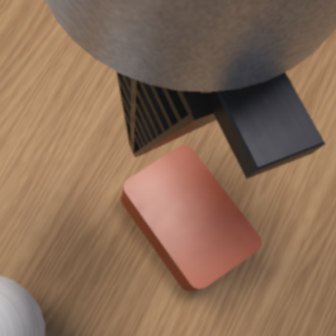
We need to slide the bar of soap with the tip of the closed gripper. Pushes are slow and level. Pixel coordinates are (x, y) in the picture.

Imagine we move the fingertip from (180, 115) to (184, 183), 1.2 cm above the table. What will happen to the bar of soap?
It slides along with almost no turn.
